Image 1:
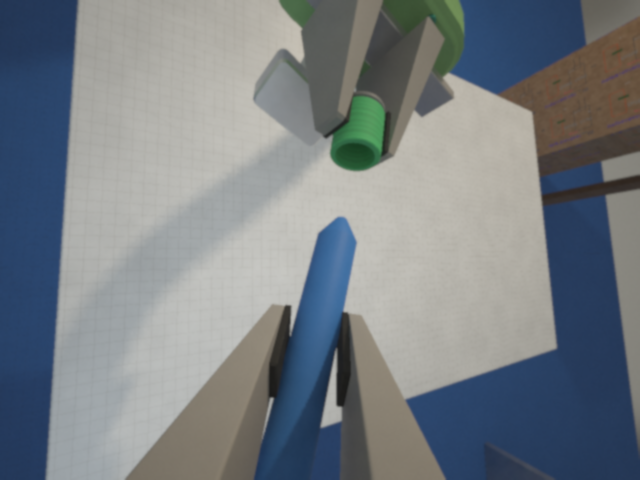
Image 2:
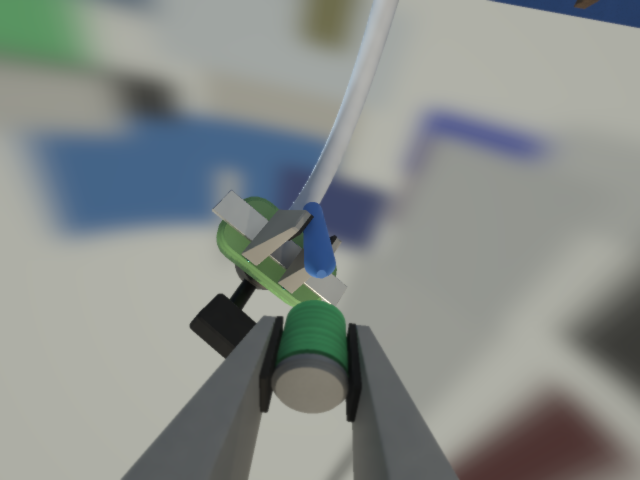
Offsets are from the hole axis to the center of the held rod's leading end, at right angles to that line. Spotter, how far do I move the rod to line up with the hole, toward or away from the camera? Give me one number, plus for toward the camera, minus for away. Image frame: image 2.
-3.0 mm
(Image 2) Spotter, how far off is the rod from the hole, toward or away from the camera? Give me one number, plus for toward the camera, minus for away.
+3.0 mm
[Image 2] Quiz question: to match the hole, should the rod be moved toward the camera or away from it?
Away from it
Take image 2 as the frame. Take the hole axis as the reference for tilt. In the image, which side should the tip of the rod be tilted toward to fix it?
Left
